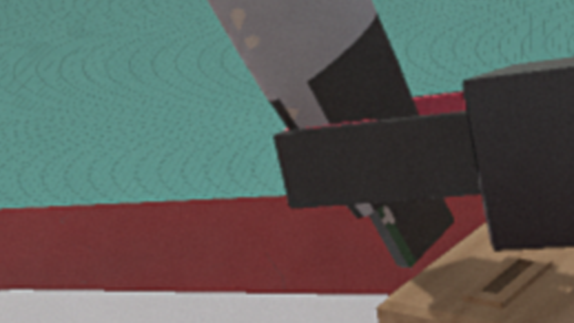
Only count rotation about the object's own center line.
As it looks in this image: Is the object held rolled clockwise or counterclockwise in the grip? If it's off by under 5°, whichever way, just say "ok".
clockwise
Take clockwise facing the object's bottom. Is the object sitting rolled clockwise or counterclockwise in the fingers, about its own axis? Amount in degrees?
16° counterclockwise
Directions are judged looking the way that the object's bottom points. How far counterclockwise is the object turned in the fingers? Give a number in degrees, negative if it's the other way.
-16
